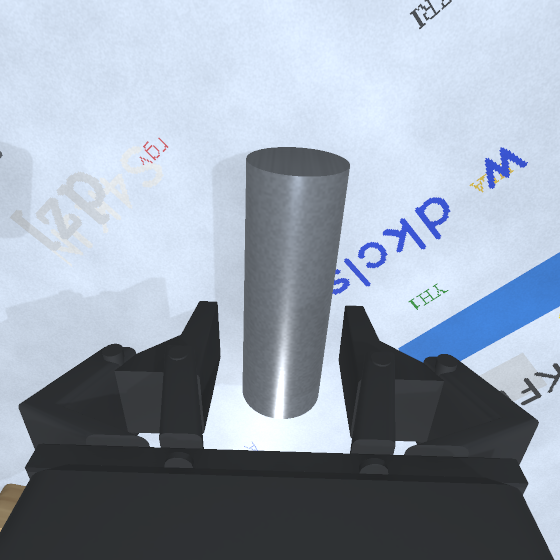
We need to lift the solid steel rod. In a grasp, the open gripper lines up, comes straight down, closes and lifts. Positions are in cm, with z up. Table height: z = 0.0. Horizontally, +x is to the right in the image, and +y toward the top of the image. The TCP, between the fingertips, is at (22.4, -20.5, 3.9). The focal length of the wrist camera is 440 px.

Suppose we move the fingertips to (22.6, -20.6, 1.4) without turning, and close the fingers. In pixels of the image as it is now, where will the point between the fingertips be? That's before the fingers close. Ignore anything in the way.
(288, 290)

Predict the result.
It's held firmly, and lifts cleanly.

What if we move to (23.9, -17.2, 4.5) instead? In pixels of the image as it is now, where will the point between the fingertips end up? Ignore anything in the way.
(341, 241)

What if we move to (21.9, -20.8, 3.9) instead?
(263, 341)

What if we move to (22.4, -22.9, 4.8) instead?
(279, 414)

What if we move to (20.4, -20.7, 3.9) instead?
(212, 339)

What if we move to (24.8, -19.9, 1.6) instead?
(354, 276)

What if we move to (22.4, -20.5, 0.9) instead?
(281, 279)

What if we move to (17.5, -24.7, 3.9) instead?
(138, 428)
